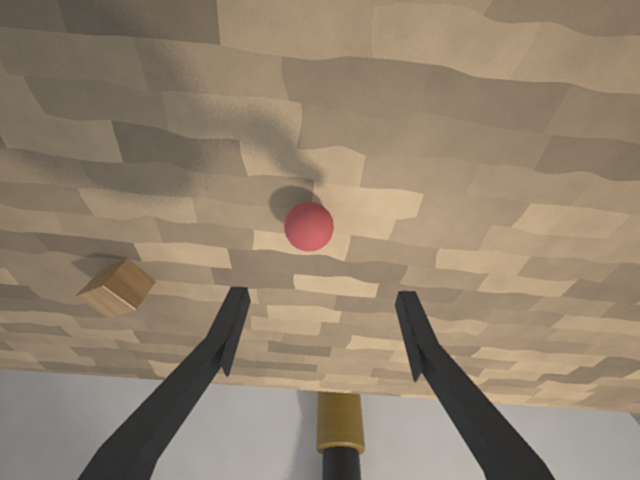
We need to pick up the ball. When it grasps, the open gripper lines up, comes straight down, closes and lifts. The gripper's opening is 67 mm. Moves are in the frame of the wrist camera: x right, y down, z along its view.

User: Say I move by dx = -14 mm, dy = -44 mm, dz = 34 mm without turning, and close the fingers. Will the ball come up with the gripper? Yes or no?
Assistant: No
